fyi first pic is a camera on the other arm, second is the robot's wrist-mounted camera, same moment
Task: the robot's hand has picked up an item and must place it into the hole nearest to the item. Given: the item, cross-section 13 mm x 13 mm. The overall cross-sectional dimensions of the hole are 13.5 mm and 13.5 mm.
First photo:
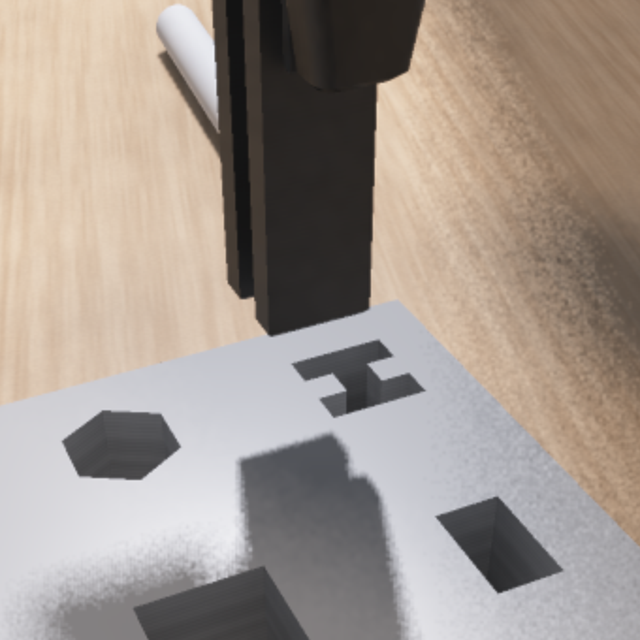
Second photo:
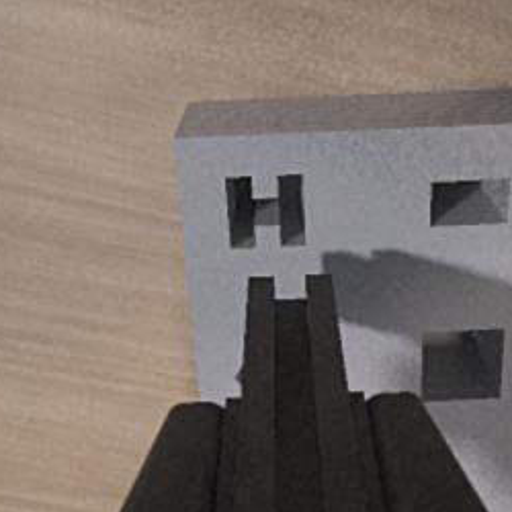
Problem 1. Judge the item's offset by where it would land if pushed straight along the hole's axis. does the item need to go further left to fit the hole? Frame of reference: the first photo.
no
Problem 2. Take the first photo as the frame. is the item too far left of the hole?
yes
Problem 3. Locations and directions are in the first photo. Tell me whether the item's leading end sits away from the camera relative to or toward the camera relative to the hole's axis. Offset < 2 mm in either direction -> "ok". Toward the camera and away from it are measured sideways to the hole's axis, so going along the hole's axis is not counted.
toward
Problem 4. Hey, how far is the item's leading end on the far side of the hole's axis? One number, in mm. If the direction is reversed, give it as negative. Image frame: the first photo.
-8
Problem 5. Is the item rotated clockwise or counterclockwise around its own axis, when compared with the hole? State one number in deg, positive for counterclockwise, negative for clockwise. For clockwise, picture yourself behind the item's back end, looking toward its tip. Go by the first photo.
-0.2
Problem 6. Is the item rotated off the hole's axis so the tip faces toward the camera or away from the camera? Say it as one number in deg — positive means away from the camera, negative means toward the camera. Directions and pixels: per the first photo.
0.0
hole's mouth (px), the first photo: (357, 377)
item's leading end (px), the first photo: (297, 301)
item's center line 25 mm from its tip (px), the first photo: (294, 101)
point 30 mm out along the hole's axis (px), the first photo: (362, 169)
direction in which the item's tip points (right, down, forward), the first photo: [0.04, 0.75, 0.66]
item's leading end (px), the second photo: (291, 309)
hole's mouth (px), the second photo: (266, 212)
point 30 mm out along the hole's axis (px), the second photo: (264, 291)
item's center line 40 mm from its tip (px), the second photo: (298, 478)
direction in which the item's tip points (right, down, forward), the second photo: [-0.05, -0.38, 0.92]
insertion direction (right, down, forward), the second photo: [-0.05, -0.38, 0.92]
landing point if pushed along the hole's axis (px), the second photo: (289, 264)
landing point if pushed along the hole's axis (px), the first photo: (298, 411)
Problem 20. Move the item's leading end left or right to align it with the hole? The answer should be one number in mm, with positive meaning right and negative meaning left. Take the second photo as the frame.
-4
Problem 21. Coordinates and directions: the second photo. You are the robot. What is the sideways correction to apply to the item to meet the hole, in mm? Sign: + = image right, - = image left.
-4 mm
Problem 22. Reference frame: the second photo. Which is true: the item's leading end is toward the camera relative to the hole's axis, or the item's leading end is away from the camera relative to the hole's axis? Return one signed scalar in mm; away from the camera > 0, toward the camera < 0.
10
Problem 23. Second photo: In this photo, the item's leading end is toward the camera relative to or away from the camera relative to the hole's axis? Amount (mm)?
away, 10 mm
